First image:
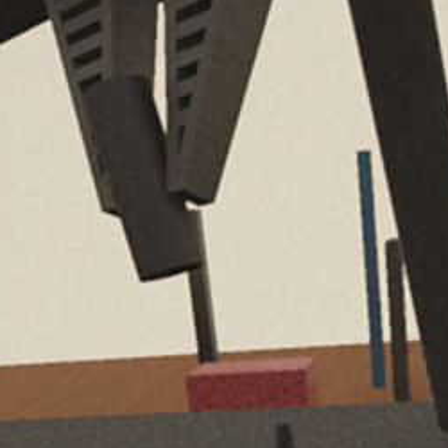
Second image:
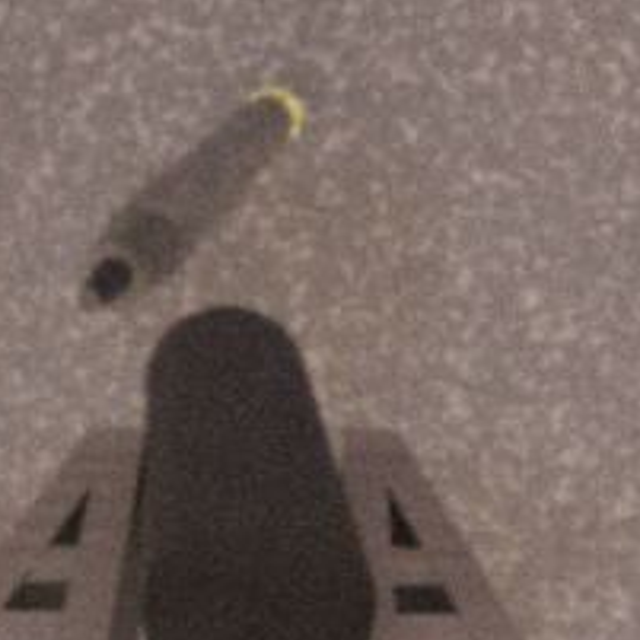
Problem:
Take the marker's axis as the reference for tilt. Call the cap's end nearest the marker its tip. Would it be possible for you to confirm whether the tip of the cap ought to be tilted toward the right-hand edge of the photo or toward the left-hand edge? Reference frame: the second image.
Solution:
It ought to be tilted toward the right-hand edge.
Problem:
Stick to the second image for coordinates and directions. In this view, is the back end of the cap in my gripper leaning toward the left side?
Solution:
No
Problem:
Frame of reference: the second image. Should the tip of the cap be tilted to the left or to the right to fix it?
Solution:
The tip should be tilted to the right.
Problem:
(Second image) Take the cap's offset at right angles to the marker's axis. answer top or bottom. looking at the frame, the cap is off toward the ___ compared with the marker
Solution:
top
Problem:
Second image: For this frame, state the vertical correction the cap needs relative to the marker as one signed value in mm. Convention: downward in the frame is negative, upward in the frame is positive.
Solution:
-2.6 mm
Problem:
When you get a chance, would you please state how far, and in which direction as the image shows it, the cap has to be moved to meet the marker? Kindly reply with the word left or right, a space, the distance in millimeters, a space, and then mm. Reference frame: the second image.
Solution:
left 20.0 mm
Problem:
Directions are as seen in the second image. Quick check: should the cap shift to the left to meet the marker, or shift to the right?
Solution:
It should shift to the left.
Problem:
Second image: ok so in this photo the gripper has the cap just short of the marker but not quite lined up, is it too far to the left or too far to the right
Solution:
too far to the right
